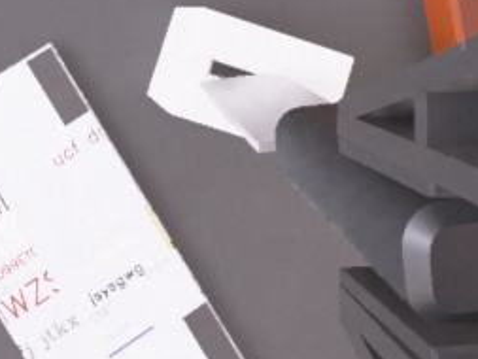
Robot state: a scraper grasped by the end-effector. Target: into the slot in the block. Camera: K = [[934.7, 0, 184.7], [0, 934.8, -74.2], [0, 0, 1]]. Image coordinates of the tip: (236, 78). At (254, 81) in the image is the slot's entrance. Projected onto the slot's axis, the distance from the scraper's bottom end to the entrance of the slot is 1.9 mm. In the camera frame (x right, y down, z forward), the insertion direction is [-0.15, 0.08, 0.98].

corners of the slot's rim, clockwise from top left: (213, 59), (298, 87), (294, 102), (209, 74)
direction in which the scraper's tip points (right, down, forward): [-0.13, 0.03, 0.99]
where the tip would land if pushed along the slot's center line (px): (234, 78)
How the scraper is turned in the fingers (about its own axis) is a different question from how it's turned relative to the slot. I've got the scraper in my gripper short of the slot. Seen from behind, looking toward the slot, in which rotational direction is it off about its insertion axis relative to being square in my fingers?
Counter-clockwise
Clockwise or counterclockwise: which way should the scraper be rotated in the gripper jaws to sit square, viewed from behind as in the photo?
Clockwise
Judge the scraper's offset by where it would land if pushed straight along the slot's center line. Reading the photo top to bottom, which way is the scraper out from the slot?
Toward the top
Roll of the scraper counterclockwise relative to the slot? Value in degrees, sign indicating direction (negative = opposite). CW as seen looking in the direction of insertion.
+23.7
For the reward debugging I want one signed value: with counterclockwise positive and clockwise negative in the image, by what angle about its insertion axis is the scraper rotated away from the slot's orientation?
23.7°
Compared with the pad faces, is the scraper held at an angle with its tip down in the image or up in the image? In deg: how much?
up, 3.2°
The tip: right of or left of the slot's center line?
left
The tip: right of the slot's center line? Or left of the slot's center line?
left
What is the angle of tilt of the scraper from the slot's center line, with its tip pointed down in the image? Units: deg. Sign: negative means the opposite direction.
-3.2
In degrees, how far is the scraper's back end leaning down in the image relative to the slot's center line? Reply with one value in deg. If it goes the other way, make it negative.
+3.2
